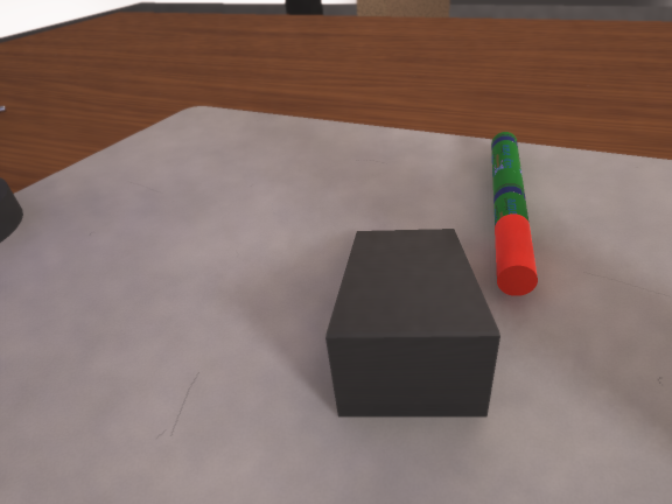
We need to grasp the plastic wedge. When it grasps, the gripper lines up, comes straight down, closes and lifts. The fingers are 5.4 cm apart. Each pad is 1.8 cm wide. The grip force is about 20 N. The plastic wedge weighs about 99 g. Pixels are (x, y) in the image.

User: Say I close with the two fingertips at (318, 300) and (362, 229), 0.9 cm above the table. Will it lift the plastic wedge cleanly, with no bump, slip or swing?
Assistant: No
